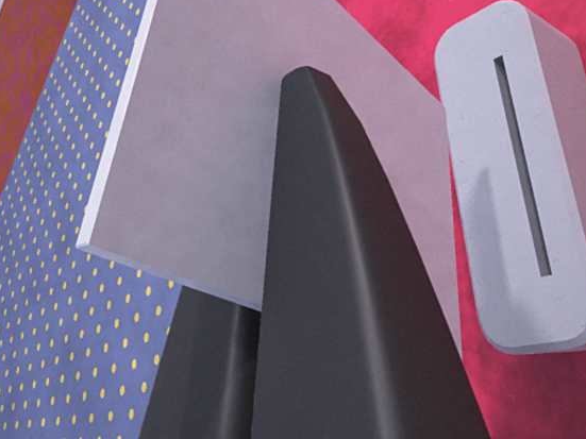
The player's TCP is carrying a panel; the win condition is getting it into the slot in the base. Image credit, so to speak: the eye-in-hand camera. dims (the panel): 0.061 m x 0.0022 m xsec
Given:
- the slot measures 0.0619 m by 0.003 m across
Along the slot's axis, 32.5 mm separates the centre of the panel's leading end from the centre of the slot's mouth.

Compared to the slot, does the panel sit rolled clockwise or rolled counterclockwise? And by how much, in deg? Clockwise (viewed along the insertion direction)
0°

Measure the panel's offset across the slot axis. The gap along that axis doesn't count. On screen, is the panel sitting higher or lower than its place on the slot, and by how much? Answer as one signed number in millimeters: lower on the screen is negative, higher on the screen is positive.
-20 mm

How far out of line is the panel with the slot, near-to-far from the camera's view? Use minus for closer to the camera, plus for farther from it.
-8 mm

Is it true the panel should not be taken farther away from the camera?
No

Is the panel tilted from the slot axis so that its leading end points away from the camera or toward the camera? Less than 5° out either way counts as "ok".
ok

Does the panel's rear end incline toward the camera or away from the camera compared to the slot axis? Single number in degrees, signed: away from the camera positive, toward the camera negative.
-3

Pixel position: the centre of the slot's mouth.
(520, 157)

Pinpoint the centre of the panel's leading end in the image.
(449, 226)

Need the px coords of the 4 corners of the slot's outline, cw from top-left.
(493, 59), (502, 54), (552, 274), (540, 277)

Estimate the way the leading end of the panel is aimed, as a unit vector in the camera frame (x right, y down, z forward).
[0.59, 0.45, 0.67]

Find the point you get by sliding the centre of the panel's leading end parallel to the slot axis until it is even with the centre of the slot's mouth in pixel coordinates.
(525, 240)

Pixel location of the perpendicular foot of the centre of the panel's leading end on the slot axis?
(447, 130)

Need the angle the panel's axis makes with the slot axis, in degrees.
14°
